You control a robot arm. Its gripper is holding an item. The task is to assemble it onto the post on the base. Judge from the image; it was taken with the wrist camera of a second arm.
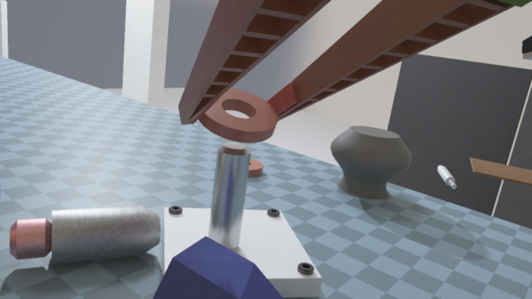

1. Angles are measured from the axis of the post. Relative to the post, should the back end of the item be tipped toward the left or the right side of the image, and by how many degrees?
Toward the left side, 8 degrees

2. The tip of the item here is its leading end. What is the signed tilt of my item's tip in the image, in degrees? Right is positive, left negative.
-8°

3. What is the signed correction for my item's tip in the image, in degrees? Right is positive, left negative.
8°

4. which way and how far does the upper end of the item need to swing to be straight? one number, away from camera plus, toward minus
+19°

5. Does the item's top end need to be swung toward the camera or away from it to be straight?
The top end needs to be swung away from the camera.

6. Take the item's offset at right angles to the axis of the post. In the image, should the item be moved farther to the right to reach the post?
Yes

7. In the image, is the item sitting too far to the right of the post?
No
